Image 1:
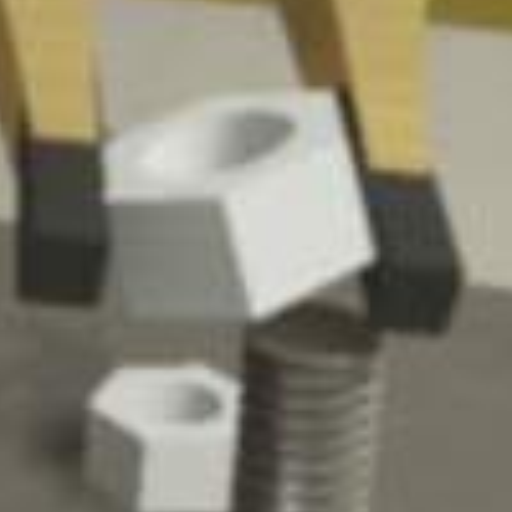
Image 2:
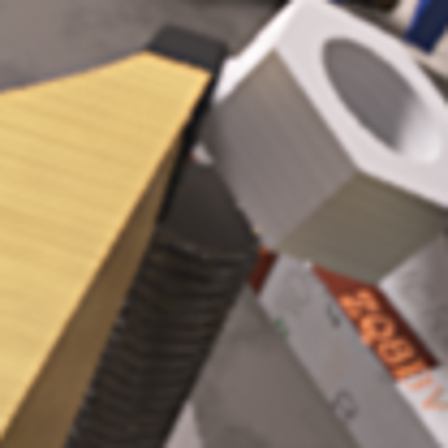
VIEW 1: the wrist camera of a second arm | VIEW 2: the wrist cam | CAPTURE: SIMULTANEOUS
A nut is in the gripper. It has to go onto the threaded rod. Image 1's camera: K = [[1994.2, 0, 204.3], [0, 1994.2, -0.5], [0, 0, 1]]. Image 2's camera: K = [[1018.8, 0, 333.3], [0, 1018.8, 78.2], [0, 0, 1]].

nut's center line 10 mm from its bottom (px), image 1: (226, 174)
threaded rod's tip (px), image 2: (206, 202)
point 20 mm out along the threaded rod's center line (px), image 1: (333, 154)
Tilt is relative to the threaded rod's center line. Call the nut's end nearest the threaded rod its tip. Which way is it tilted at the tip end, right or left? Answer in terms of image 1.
right
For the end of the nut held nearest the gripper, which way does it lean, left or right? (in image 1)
left
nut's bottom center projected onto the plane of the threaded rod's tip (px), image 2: (273, 226)
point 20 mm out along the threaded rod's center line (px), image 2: (268, 59)
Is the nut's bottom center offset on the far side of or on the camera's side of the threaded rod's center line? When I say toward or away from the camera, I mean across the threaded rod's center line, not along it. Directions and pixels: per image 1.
camera's side
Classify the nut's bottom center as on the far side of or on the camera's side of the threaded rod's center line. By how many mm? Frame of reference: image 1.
1.9 mm to the camera's side
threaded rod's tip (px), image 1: (315, 328)
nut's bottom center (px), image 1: (248, 259)
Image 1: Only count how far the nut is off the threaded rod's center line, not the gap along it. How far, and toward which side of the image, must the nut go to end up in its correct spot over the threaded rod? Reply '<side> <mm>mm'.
right 7.8mm
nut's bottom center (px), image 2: (299, 174)
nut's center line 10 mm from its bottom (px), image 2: (359, 118)
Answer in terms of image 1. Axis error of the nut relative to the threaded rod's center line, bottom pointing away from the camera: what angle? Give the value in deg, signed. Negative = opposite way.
3.5
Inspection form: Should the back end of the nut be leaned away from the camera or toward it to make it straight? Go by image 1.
The back end should be leaned 3.5° away from the camera.
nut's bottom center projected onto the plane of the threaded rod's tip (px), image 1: (242, 327)
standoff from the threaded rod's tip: 7.9 mm
